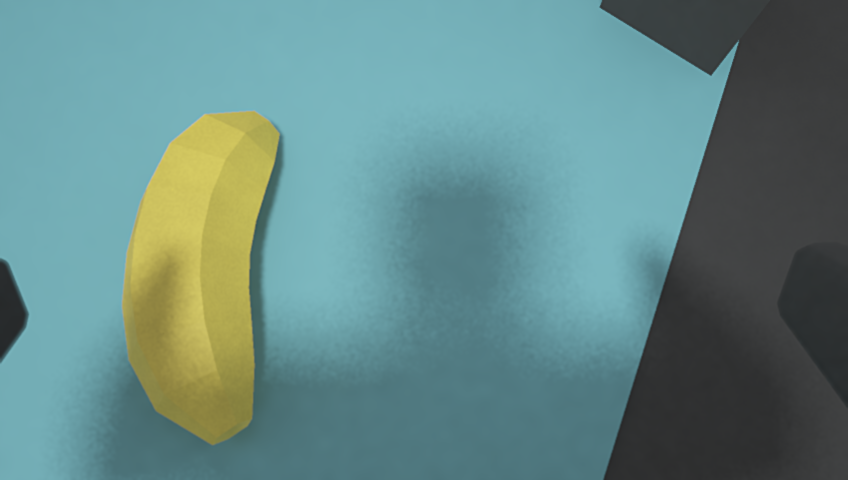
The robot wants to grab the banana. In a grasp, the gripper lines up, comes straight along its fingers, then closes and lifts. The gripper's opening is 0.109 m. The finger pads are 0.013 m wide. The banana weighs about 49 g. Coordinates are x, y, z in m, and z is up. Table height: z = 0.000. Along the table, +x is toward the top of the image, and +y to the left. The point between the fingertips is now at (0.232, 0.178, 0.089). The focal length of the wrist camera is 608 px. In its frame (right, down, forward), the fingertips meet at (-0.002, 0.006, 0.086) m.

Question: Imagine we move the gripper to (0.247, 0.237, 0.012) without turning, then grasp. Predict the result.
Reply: It's held firmly, and lifts cleanly.

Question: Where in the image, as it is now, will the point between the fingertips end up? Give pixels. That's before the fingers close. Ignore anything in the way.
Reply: (191, 306)
